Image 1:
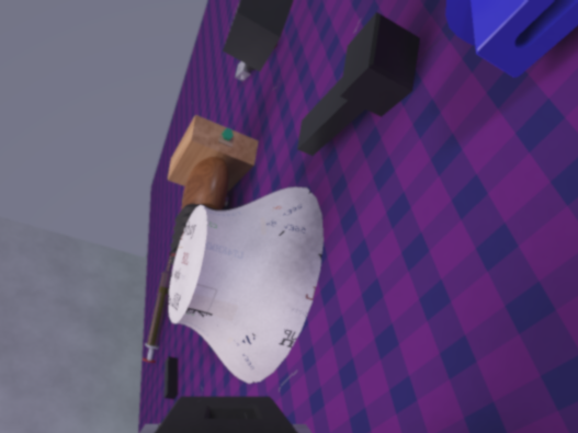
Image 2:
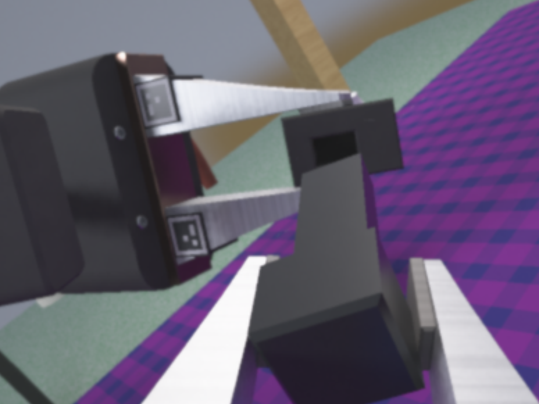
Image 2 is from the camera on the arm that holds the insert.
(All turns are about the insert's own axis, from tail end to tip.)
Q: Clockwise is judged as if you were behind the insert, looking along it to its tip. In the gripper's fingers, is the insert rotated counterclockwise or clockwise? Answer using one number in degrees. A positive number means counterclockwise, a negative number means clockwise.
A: +22

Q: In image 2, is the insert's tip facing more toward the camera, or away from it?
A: away

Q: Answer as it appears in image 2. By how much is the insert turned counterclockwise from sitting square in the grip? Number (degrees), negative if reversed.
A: +22

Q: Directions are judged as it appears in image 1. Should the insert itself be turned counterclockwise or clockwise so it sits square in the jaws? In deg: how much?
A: counterclockwise, 22°
